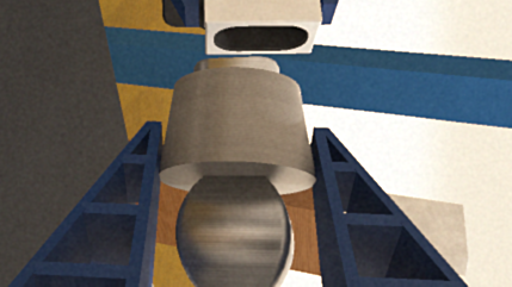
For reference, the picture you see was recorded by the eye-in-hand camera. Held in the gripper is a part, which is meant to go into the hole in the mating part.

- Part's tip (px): [236, 66]
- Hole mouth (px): [260, 39]
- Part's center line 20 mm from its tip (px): [236, 152]
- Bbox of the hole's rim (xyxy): [215, 26, 306, 50]
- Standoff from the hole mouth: 0.0080 m
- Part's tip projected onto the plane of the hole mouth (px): [234, 35]
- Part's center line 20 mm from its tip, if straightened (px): [240, 152]
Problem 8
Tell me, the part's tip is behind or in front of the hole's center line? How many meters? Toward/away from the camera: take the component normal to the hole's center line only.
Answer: 0.0028 m in front
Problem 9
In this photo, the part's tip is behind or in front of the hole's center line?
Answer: In front
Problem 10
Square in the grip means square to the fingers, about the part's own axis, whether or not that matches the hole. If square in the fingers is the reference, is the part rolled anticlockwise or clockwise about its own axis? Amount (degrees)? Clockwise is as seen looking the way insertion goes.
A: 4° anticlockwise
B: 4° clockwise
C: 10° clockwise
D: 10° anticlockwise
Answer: D
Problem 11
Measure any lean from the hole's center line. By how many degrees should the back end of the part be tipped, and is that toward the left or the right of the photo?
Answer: 3°, toward the right.
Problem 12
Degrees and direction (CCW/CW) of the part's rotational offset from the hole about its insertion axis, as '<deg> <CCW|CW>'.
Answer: 10 CCW
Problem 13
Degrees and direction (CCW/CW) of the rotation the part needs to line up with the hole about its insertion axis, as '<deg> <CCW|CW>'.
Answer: 10 CW
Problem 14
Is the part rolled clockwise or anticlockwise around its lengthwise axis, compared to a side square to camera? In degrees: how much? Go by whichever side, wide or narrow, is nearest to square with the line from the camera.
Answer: 7° anticlockwise
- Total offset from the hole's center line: 0.0067 m
